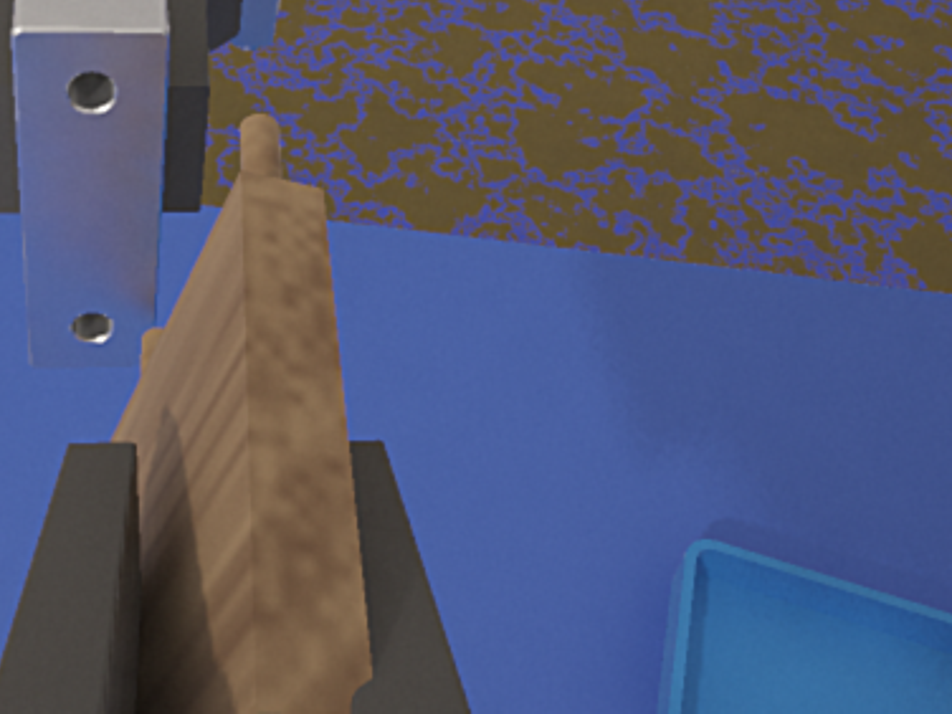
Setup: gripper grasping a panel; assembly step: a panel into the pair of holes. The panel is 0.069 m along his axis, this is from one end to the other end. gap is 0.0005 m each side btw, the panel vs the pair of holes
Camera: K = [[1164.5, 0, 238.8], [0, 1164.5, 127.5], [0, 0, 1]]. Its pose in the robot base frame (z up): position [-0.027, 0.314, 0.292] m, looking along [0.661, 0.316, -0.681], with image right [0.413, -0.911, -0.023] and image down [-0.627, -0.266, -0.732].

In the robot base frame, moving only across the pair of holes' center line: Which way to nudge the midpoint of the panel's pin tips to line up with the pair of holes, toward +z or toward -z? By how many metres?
+z, 0.0008 m
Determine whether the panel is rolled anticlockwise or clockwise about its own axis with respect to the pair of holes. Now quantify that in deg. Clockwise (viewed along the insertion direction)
Clockwise, 14°
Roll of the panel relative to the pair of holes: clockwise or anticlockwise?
Clockwise
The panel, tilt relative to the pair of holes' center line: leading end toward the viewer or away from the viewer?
Toward
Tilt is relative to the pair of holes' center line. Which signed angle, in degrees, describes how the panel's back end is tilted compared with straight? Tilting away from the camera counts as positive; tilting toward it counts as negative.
+3°
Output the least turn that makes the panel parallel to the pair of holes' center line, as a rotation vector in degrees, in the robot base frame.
[-1, 3, 5]
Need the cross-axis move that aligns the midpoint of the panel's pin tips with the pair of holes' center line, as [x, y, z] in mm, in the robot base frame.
[-7.3, 12.7, 0.8]
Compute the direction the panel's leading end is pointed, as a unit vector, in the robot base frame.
[0.90, 0.43, -0.01]
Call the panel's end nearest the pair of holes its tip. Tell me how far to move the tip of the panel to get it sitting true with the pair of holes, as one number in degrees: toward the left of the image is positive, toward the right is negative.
5°
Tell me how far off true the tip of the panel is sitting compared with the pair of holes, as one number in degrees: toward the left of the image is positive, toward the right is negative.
-5°
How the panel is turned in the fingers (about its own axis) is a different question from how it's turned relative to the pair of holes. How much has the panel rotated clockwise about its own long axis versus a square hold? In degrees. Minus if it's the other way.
19
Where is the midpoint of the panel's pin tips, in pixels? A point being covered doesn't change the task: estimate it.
(204, 239)
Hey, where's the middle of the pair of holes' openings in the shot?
(91, 220)
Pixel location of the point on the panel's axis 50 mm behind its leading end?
(203, 614)
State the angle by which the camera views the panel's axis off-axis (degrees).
48°
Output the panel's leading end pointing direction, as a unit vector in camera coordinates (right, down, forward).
[-0.02, -0.68, 0.74]
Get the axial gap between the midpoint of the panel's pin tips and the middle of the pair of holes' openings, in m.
0.0047 m
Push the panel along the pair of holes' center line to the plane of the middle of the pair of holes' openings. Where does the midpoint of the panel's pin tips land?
(201, 214)
